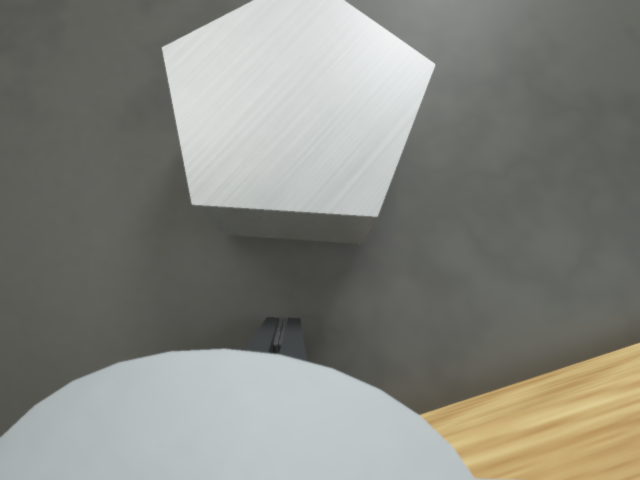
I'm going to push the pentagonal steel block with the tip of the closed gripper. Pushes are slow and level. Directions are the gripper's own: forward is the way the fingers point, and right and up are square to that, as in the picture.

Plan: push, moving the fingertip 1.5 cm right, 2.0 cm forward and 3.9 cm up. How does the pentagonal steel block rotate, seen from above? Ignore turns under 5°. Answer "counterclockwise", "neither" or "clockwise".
counterclockwise

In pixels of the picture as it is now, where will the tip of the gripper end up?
(337, 194)

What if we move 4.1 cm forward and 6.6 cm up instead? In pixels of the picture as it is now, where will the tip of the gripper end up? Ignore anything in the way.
(295, 106)

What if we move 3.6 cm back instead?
(266, 417)

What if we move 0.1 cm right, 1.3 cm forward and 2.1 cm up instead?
(290, 252)
